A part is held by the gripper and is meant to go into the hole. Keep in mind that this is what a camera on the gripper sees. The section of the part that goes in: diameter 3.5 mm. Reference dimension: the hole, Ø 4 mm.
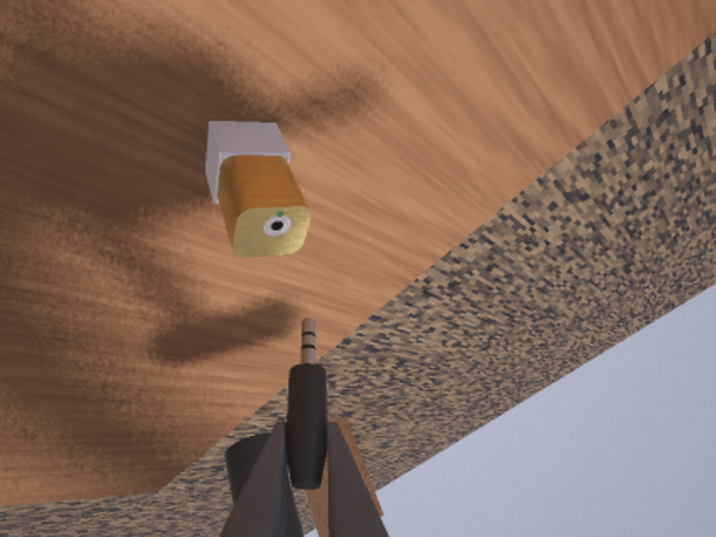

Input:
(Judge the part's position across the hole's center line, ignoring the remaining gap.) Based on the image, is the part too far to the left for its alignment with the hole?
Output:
Yes

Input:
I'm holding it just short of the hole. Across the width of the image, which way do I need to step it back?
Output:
To the right.

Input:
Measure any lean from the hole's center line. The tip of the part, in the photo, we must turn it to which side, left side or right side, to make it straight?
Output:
left

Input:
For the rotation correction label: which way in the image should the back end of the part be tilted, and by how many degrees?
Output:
Right, 18.6°

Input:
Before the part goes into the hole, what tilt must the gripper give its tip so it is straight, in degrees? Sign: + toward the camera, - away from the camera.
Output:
+4.2°

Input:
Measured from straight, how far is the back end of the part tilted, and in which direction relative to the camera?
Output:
4.2°, toward the camera

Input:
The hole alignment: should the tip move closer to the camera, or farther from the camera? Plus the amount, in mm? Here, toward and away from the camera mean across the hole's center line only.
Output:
3 mm closer
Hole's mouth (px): [277, 225]
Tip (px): [308, 320]
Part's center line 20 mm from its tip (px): [307, 397]
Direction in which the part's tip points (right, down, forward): [0.01, -0.72, 0.70]
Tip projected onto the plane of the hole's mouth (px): [275, 233]
